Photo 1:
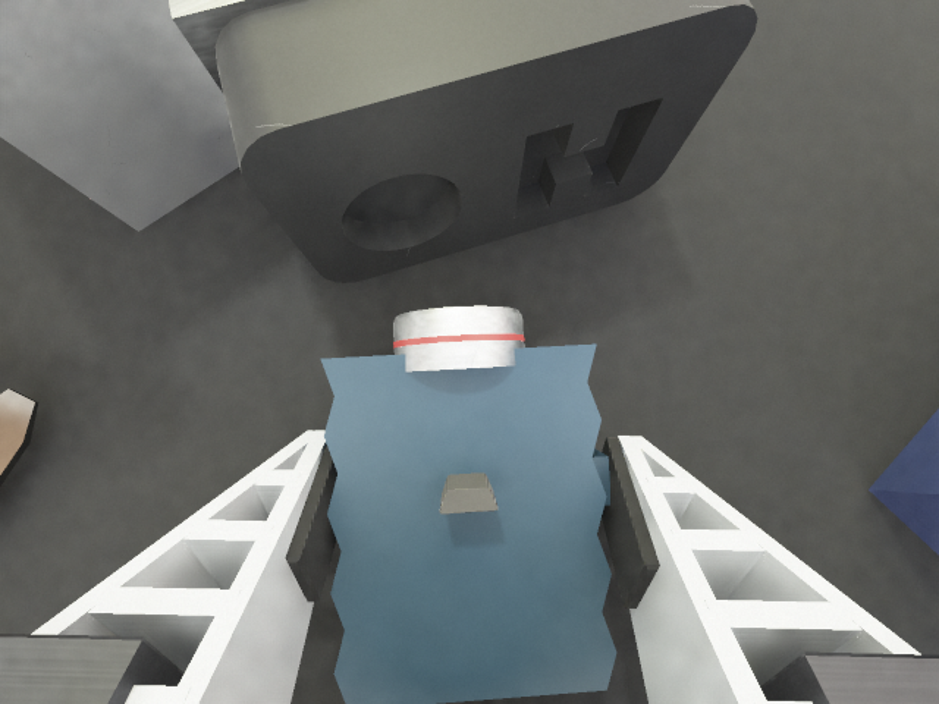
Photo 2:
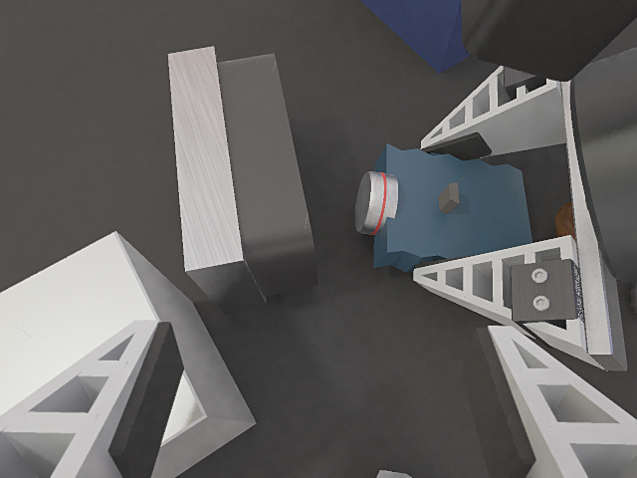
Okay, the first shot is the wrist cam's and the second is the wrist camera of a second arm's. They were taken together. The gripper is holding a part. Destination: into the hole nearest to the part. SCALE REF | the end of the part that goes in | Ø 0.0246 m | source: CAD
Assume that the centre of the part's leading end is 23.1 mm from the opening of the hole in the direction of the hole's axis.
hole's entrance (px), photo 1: (403, 216)
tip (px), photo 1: (457, 315)
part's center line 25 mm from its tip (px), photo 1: (464, 446)
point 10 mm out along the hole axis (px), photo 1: (417, 259)
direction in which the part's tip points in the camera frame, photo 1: [-0.05, -1.00, 0.04]
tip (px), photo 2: (362, 201)
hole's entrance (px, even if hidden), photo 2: (306, 221)
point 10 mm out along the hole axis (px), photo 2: (331, 216)
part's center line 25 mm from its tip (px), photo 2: (423, 211)
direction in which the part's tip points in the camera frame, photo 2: [-0.98, -0.13, -0.14]
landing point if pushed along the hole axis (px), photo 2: (304, 212)
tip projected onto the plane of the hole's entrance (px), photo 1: (423, 213)
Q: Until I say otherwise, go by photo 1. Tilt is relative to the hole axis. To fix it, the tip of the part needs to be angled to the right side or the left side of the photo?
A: It needs to be angled to the left side.
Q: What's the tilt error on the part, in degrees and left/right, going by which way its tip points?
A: 15° right
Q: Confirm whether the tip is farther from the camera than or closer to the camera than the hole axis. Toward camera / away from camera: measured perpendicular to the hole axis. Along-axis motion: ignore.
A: farther
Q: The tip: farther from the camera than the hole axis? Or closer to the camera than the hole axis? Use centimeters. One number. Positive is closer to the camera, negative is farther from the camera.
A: -0.10
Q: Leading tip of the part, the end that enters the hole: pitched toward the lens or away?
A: Toward the lens
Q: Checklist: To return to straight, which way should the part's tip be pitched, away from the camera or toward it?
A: The tip should be pitched 12° away from the camera.
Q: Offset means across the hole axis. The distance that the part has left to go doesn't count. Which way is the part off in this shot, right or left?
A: It's off to the right.
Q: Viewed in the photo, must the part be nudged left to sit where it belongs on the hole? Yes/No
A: Yes
